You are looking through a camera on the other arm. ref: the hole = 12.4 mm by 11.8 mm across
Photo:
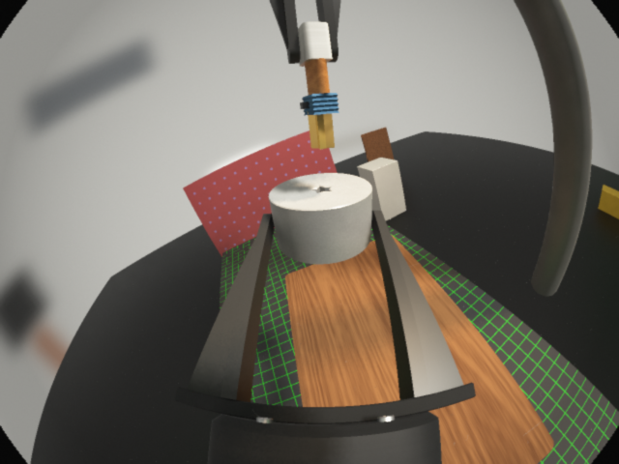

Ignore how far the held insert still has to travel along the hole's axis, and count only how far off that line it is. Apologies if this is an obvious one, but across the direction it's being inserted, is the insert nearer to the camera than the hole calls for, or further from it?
nearer
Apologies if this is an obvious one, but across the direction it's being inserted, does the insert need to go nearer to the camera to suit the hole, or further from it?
further
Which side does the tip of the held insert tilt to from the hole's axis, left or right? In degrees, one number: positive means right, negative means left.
0
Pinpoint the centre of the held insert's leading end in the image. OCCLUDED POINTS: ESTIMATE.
[323, 147]
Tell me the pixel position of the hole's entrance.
[321, 188]
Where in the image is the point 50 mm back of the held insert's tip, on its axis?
[313, 48]
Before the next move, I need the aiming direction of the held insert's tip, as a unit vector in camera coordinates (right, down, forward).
[0.11, 0.86, 0.51]
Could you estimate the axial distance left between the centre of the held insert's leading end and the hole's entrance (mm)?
24 mm
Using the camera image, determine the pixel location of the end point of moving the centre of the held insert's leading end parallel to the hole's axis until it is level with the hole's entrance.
[327, 192]
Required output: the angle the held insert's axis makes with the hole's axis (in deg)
0 degrees
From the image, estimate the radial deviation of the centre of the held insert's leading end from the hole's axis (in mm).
6 mm
